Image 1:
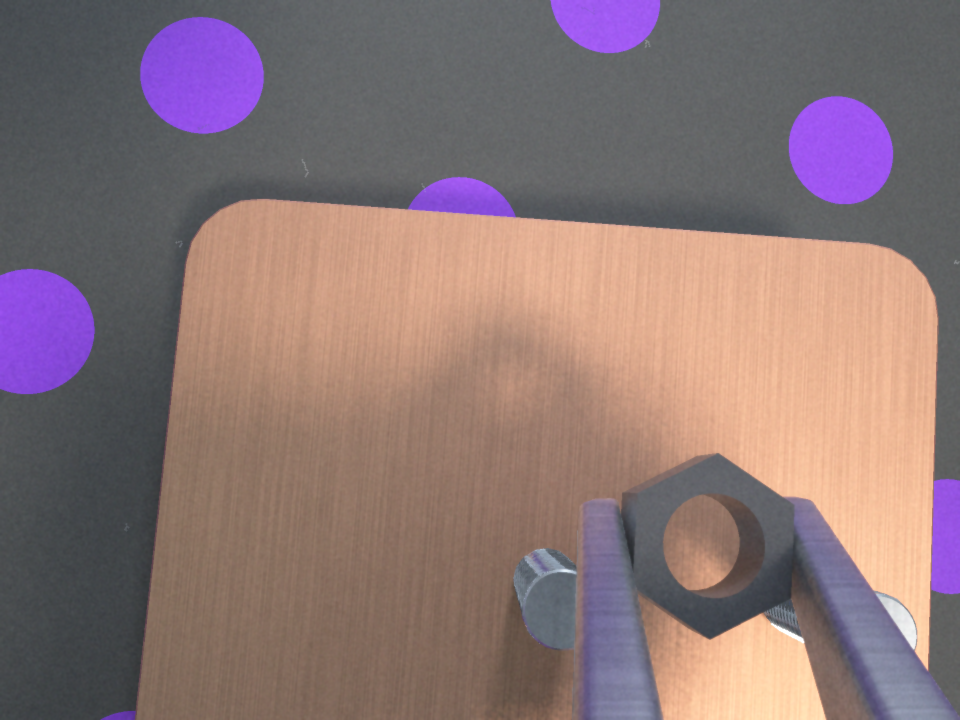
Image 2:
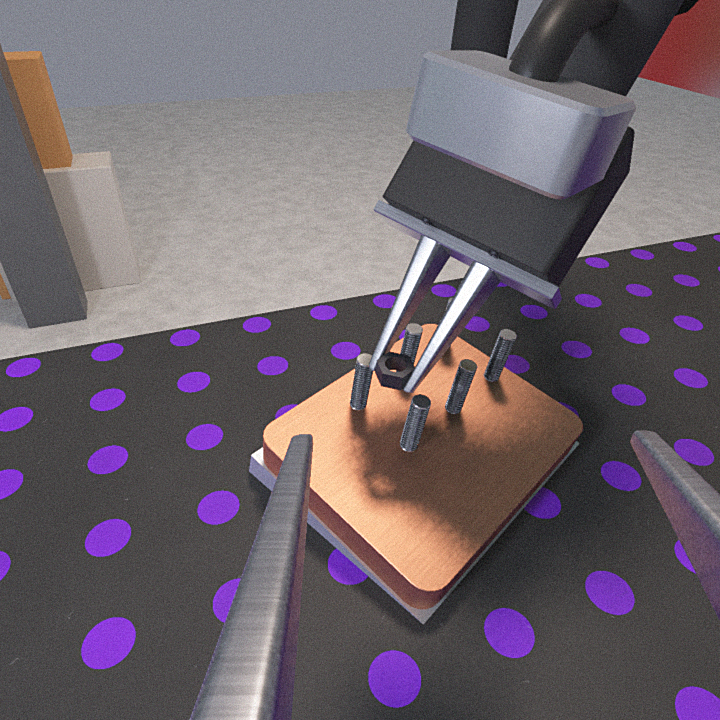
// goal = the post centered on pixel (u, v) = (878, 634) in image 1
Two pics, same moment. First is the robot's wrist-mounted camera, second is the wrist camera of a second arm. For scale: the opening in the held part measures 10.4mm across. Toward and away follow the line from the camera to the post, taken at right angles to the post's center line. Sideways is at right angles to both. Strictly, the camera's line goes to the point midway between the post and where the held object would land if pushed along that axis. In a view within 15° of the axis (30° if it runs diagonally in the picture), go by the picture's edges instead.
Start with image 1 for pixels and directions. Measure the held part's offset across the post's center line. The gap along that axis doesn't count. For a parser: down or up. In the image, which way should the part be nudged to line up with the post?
down

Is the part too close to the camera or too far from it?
Too close

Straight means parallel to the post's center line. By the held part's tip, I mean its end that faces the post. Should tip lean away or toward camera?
away

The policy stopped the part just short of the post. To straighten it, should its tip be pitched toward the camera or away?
Its tip should be pitched away from the camera.

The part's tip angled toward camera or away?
toward

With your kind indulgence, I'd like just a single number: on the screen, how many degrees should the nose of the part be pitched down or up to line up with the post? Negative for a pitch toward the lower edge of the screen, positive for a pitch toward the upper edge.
+2°

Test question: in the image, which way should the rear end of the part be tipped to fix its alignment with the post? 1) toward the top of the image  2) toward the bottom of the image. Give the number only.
2

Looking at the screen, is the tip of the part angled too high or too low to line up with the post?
Too low
